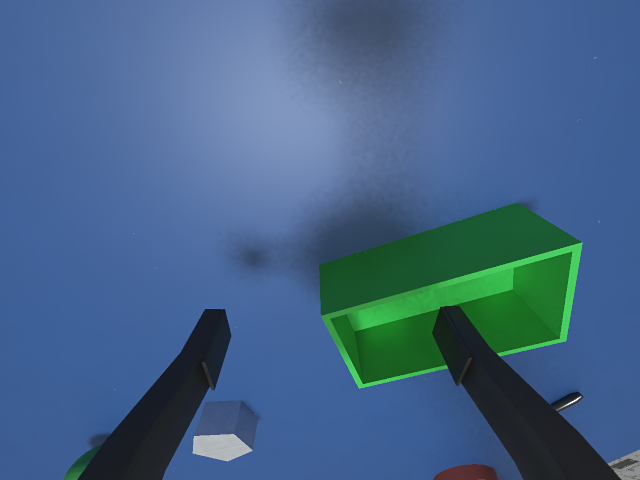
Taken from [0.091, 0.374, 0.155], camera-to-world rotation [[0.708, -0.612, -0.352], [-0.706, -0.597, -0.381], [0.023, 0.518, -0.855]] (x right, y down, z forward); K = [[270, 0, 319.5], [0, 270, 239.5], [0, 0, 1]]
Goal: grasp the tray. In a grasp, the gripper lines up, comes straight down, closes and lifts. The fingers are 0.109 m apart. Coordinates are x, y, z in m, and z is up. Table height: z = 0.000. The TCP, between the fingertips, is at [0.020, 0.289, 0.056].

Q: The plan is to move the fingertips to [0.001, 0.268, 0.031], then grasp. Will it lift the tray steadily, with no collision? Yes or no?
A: Yes
